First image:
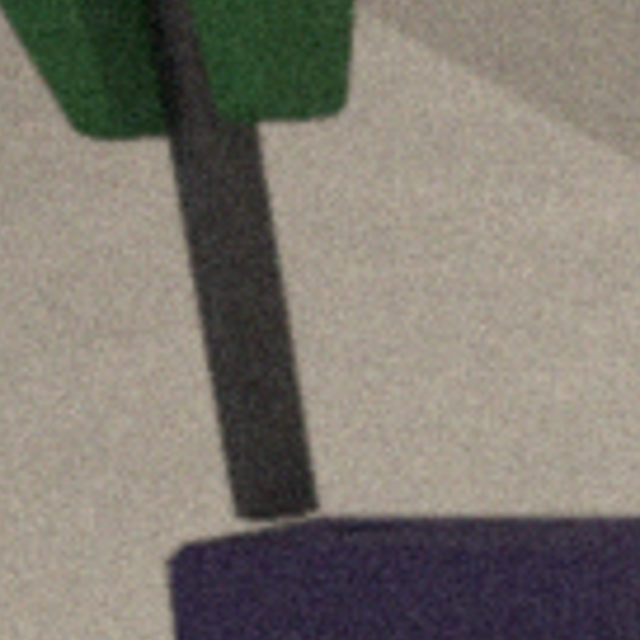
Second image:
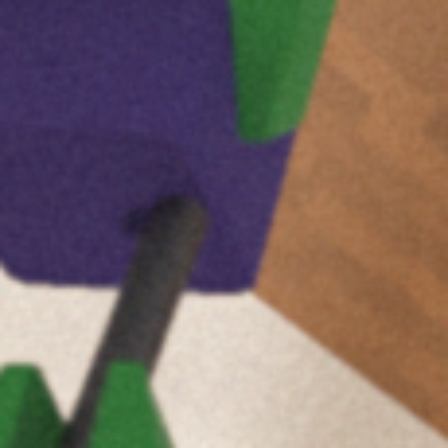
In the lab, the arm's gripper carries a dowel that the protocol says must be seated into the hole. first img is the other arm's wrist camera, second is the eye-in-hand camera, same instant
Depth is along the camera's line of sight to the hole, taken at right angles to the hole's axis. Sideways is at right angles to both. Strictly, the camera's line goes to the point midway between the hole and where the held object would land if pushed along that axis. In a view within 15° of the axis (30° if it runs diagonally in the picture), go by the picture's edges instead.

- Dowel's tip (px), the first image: [277, 513]
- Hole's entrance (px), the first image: [365, 526]
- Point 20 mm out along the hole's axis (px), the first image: [340, 219]
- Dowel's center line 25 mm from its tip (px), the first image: [209, 109]
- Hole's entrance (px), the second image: [154, 230]
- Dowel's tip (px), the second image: [180, 215]
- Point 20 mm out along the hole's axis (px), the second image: [99, 405]
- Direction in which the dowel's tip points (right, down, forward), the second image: [0.14, -0.80, 0.59]
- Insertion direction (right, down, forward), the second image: [0.14, -0.87, 0.47]
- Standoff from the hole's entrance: 1.2 mm
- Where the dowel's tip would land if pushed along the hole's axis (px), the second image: [183, 205]
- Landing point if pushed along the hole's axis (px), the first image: [279, 531]
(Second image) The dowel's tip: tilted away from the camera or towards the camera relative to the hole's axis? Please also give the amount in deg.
Away, 7.3 degrees
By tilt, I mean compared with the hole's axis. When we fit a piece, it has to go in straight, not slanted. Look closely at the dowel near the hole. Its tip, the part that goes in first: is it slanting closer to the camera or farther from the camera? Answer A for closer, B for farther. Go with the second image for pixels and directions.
B
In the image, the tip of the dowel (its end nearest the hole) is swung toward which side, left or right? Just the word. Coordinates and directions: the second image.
right
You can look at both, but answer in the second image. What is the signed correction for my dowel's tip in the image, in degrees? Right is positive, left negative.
-2.6°
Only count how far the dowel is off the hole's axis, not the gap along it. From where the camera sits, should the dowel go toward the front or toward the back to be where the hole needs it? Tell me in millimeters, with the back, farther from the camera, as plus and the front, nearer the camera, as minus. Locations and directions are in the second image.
+5.6 mm
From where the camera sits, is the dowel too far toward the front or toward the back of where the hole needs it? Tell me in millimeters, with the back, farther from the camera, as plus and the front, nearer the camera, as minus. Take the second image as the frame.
-5.6 mm
